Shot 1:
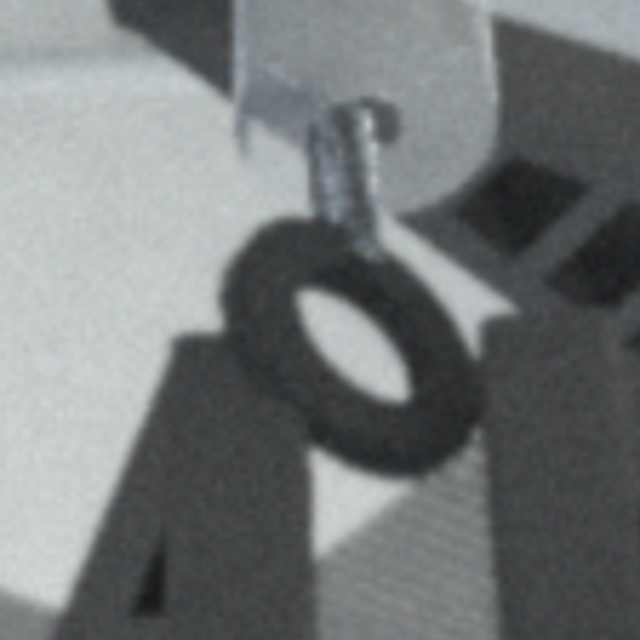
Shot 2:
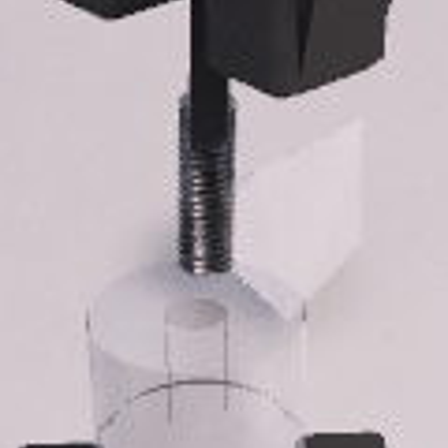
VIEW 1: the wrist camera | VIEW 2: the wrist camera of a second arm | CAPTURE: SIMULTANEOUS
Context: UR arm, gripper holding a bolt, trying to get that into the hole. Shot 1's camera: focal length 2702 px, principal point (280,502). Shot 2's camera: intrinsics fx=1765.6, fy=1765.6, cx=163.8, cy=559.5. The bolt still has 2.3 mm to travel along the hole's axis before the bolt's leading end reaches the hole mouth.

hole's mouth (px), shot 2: (195,313)
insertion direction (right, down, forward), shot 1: [-0.02, -0.78, 0.63]
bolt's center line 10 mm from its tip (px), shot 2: (207,134)
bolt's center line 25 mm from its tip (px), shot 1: (362,443)
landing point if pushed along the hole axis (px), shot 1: (337,98)
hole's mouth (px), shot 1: (366,125)
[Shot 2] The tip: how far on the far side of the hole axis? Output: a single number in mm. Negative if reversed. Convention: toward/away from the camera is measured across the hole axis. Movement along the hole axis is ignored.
2.7
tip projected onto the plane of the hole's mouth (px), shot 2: (205,293)
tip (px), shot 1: (338,124)
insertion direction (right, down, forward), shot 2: [0.04, 0.78, 0.63]
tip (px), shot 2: (205,266)
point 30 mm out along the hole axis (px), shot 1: (388,522)
